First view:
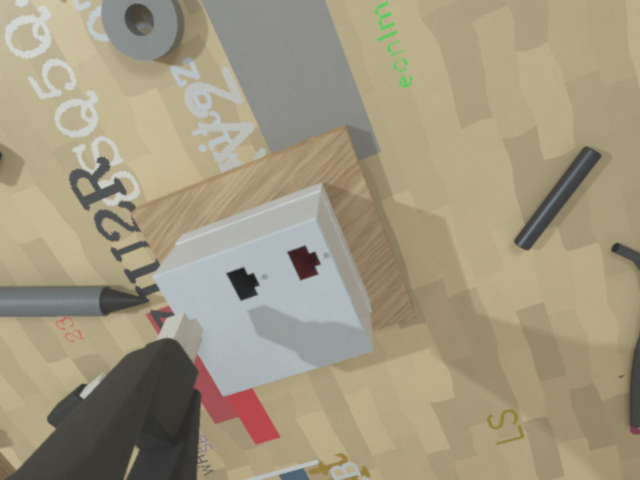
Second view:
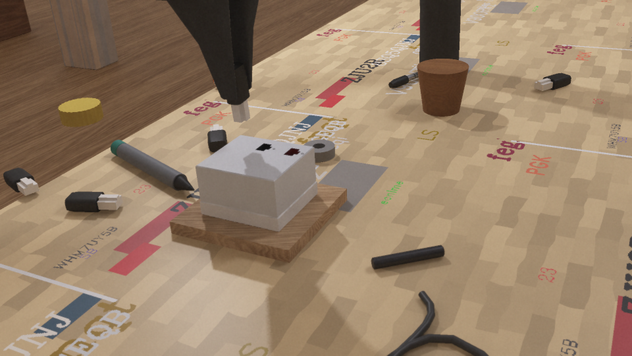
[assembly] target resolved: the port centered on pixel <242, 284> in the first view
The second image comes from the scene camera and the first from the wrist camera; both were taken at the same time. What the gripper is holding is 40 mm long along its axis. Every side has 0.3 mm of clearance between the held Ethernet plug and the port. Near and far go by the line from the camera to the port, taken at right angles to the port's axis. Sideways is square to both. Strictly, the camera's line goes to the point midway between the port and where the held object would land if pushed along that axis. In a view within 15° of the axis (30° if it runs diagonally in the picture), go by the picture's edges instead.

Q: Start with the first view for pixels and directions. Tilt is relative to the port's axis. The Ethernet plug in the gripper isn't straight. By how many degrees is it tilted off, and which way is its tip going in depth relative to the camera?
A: 3.9°, tip toward the camera

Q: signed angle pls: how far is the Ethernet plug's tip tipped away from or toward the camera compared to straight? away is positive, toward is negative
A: -3.9°

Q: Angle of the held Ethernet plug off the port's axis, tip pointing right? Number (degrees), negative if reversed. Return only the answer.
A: -3.8

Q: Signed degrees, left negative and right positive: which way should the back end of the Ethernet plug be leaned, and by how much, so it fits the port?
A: -3.8°

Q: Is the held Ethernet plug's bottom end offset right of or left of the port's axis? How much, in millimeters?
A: left, 11.4 mm

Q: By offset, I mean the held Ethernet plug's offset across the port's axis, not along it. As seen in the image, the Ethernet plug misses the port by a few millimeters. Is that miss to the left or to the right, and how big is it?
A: To the left, 11.4 mm

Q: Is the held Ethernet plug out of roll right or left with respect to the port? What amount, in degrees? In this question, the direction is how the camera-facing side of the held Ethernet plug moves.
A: 0.0°

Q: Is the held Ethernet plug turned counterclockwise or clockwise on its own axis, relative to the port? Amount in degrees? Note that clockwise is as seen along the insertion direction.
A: 0.0°

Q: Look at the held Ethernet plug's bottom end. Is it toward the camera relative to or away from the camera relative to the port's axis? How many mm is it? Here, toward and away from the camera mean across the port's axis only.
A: away, 11.9 mm

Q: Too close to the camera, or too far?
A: Too far.
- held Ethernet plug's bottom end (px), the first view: (184, 328)
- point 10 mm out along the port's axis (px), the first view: (236, 298)
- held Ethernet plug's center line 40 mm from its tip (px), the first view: (144, 429)
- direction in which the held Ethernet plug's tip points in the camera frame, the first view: [0.01, -0.48, 0.88]
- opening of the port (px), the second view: (263, 147)
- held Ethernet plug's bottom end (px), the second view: (242, 118)
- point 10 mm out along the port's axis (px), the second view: (262, 134)
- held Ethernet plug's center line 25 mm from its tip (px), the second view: (236, 87)
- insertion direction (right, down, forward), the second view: [0.05, 0.89, 0.45]
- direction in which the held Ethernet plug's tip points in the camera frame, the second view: [0.10, 0.85, 0.52]
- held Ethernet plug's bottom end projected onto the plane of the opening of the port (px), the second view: (244, 143)
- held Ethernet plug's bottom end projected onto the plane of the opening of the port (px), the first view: (200, 297)

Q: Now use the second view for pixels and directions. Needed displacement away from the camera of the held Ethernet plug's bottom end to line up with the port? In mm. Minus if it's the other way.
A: -9.5

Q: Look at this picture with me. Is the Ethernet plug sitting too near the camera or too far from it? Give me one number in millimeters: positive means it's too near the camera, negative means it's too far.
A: -9.5 mm
